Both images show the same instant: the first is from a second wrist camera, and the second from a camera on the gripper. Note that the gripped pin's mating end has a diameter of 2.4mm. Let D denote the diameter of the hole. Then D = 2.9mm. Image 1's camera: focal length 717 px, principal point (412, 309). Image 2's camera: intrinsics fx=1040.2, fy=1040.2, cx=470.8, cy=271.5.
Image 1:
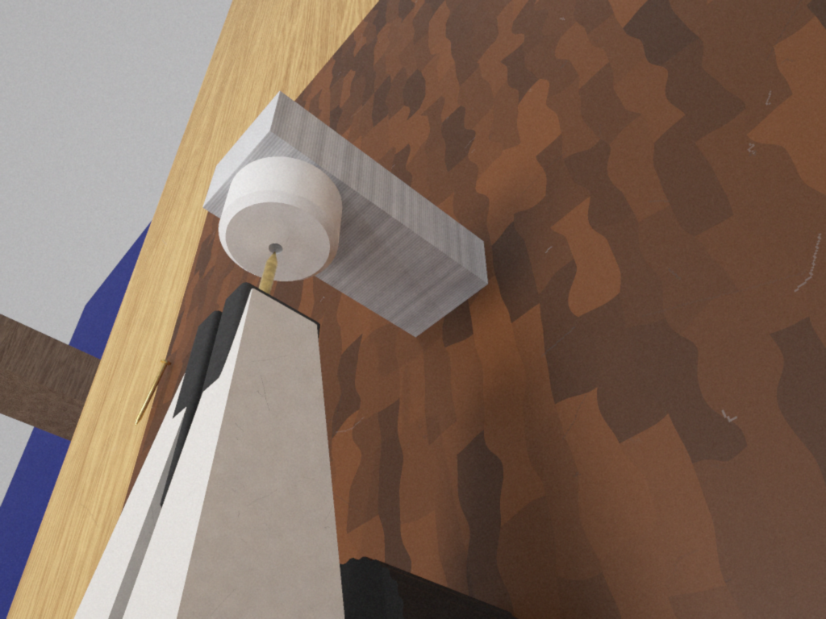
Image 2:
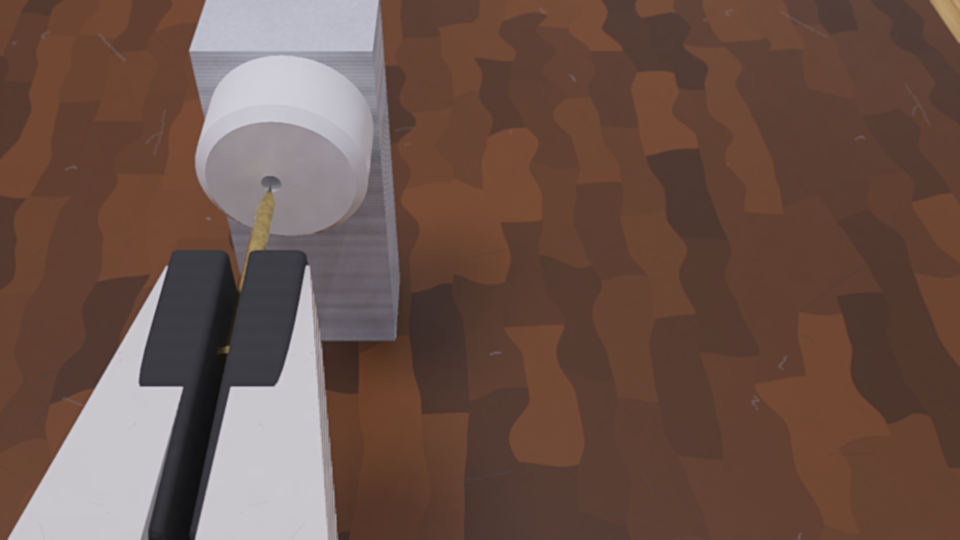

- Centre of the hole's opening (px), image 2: (271, 183)
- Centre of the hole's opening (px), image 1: (275, 248)
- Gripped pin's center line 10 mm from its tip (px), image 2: (259, 236)
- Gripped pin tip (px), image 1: (274, 252)
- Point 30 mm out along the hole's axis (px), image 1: (252, 360)
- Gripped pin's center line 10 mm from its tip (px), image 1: (266, 285)
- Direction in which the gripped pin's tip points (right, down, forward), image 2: [0.00, -0.68, 0.73]

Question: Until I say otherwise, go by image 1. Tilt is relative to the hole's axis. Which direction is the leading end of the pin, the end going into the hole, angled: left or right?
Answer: right
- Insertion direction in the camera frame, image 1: [0.00, -0.72, 0.70]
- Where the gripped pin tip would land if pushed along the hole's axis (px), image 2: (271, 183)
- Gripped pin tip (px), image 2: (270, 189)
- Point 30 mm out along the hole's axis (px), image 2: (237, 346)
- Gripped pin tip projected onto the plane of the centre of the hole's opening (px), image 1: (275, 248)

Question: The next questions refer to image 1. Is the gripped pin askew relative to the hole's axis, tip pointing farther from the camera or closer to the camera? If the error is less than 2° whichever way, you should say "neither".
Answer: neither
